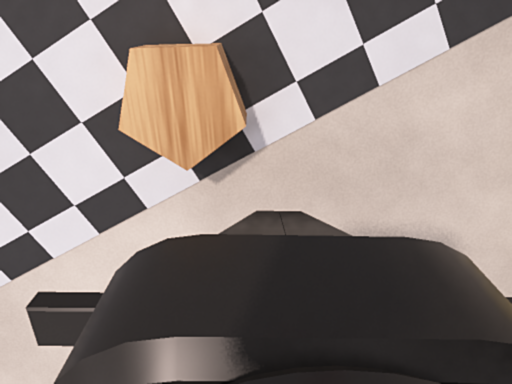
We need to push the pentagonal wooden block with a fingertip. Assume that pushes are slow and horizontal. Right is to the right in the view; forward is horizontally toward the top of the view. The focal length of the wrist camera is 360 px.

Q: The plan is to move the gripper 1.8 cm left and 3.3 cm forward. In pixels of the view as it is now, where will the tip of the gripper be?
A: [223, 123]

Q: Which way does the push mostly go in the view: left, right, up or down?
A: up

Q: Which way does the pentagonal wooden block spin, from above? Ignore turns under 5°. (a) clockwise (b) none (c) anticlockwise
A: c

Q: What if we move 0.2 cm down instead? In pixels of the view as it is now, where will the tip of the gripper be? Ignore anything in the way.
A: [278, 215]

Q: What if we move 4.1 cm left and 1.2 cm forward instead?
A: [157, 187]

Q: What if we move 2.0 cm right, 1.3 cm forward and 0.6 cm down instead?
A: [334, 177]
